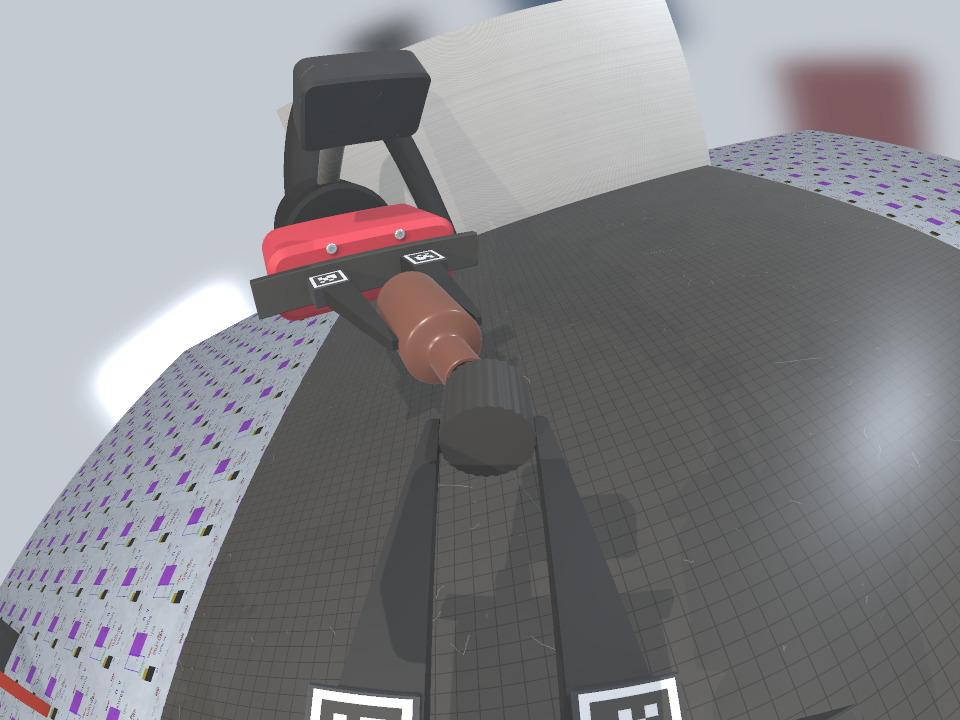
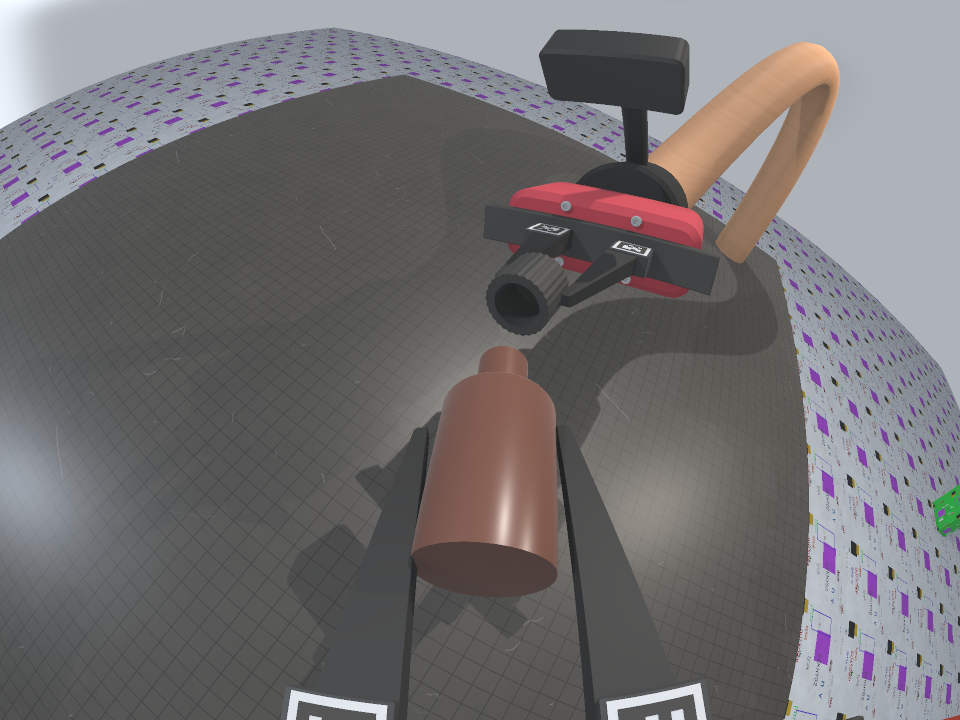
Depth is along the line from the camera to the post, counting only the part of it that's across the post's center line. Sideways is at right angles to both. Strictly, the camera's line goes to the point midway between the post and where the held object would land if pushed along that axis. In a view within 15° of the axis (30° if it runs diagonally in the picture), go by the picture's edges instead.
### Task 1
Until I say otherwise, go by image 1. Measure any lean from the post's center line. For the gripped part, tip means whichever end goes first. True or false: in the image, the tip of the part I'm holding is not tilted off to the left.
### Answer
True
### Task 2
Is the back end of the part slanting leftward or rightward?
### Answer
It slants leftward.
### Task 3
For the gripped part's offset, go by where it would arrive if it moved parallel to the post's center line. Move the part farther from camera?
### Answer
Yes
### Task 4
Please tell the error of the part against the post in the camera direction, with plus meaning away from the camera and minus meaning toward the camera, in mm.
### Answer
-7.4 mm
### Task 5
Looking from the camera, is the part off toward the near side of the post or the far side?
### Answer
Near side
